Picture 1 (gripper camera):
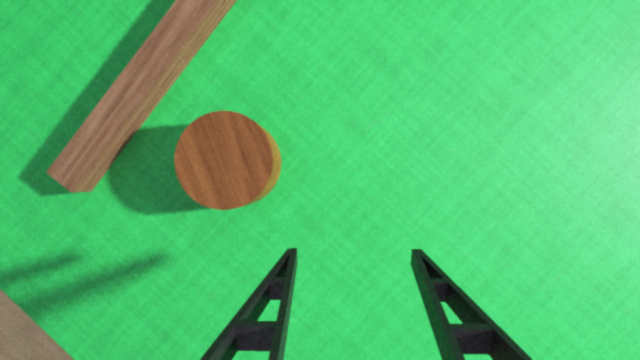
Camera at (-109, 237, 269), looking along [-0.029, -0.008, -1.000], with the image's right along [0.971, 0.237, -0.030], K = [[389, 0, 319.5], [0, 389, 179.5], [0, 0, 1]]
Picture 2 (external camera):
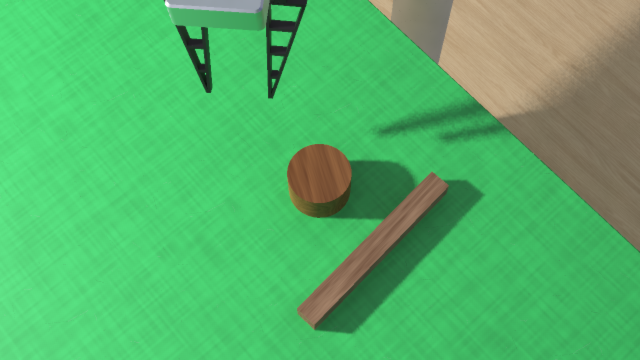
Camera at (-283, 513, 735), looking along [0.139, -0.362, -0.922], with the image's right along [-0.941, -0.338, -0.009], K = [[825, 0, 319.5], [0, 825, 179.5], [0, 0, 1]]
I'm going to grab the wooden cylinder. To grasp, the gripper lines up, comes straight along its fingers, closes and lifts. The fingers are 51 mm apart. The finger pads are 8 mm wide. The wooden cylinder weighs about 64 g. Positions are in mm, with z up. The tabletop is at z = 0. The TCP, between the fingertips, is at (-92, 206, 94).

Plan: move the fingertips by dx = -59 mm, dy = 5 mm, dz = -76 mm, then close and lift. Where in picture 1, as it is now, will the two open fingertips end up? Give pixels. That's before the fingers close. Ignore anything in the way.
(222, 203) and (300, 204)

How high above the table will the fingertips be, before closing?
18 mm

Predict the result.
A finger hits the wooden cylinder on the way in.

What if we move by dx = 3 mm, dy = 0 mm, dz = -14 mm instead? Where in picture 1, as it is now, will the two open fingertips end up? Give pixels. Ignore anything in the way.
(304, 251) and (410, 252)

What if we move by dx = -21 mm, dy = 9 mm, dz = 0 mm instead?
(257, 225) and (370, 226)

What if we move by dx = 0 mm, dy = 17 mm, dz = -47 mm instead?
(311, 210) and (401, 210)

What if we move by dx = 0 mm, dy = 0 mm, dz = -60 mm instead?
(306, 236) and (390, 236)

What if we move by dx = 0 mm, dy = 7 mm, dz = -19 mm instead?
(303, 235) and (406, 236)

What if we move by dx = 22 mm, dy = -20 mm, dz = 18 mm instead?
(334, 324) and (461, 326)

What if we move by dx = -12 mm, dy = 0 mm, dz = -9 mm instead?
(273, 245) and (381, 246)

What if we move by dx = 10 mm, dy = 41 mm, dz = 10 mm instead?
(341, 172) and (462, 173)
